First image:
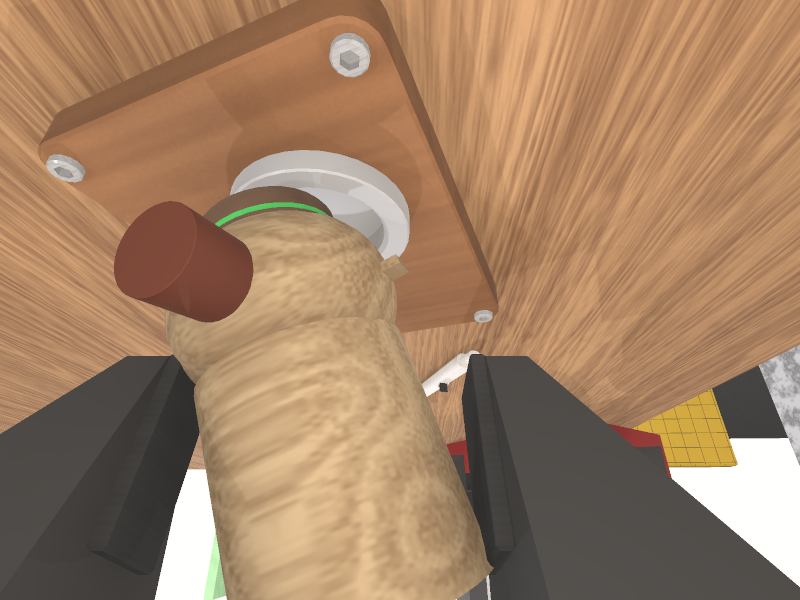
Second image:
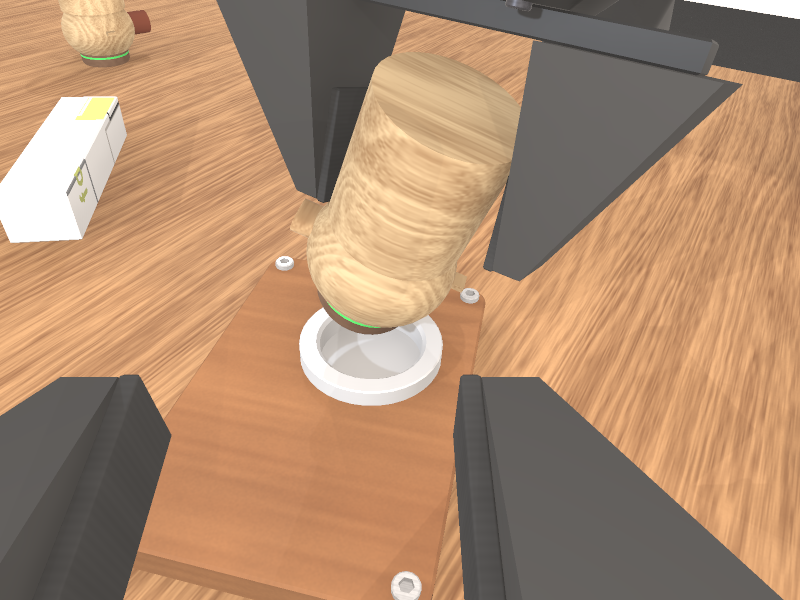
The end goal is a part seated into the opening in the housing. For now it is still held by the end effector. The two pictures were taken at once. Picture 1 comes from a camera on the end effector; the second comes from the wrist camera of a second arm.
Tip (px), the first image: (266,233)
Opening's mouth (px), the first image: (320,235)
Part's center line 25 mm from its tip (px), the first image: (296,339)
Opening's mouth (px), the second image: (371,338)
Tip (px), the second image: (363,296)
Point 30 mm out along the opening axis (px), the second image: (373,252)
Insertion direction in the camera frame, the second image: [-0.05, 0.77, 0.63]
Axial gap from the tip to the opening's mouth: 0.6 cm
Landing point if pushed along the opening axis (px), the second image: (363,311)
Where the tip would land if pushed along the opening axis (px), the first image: (270,212)

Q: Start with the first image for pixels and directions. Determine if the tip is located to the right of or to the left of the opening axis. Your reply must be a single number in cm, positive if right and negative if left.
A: -1.1

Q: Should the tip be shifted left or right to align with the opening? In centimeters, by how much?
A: Right, 1.1 cm

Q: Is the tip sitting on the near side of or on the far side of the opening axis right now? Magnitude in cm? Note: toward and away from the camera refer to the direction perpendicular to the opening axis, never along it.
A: Near side, 0.5 cm

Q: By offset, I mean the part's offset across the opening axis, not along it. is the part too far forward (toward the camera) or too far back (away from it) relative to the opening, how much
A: too far forward, 5 mm

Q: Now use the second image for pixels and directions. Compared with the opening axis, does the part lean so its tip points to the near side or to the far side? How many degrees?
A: Far side, 13 degrees

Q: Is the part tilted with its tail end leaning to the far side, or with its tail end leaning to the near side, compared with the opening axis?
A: Near side
